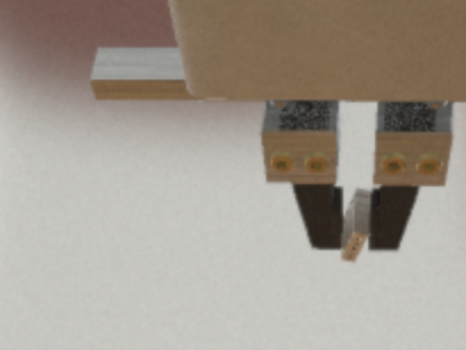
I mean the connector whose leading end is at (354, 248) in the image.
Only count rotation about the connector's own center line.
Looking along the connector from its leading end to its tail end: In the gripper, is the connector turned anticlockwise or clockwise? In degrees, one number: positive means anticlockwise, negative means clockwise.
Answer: -16
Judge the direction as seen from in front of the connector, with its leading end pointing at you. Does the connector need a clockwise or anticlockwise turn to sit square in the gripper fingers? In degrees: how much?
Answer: anticlockwise, 16°
